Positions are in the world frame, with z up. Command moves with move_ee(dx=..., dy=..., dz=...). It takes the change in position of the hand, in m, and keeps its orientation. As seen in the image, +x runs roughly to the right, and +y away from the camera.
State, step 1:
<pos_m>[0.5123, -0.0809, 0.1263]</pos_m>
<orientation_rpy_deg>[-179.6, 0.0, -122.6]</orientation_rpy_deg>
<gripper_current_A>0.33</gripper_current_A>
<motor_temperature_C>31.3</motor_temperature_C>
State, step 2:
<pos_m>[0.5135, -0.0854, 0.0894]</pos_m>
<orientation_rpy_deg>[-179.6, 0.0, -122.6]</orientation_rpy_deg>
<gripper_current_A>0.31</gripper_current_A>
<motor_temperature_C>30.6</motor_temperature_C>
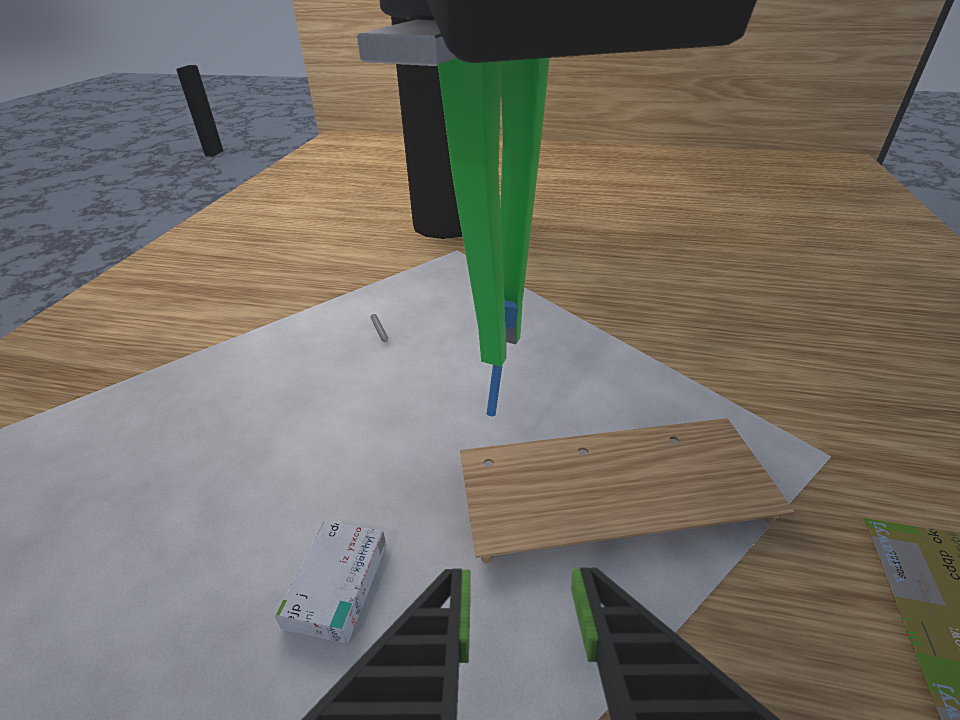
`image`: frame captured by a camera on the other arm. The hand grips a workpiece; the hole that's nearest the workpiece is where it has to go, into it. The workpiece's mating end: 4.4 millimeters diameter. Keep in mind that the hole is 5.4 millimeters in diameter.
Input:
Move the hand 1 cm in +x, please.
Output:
move_ee(dx=0.0100, dy=0.0000, dz=0.0000)
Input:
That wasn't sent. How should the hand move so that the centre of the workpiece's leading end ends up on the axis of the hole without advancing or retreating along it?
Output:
move_ee(dx=-0.0014, dy=0.0009, dz=0.0000)
